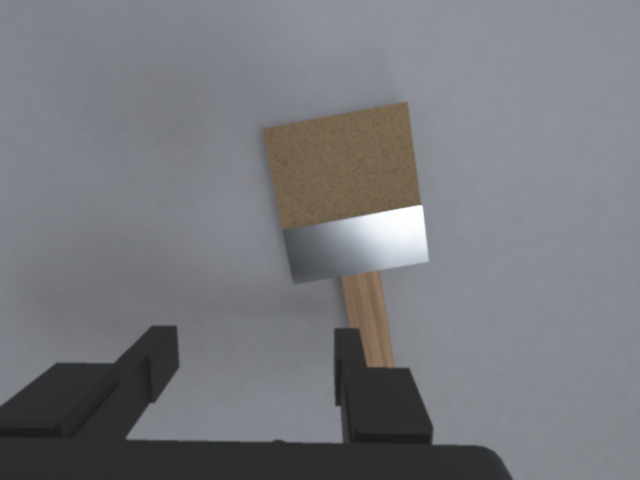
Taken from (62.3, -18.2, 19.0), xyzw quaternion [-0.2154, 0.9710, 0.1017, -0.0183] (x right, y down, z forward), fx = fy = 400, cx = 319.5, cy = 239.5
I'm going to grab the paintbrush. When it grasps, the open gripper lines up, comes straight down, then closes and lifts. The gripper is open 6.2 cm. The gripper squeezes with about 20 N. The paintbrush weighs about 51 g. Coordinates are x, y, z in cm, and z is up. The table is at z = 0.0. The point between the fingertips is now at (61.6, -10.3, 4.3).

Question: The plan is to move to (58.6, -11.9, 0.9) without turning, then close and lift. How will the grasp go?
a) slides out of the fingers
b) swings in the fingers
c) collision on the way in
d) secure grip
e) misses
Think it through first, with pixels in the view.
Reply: Open fingertips: (273, 308) and (401, 310)
Their height above the table: 0.9 cm
Way in: clear.
The fingers overlap it by 0.3 cm from their tips.
Width at the pads: 1.7 cm
Once gripped, the pads press on it head-on.
Weight: about 51 g
Center of mass: (355, 248), 3.0 cm horizontally from the middle of where it's gripped
The pads can hold that.
Answer: d

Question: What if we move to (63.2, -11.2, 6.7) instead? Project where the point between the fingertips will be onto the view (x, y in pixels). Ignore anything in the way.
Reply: (208, 339)

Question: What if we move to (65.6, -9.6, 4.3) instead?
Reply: (155, 322)

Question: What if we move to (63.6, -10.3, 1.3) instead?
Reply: (226, 300)

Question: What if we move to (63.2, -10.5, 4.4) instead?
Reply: (220, 327)

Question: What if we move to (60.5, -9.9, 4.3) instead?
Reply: (277, 366)
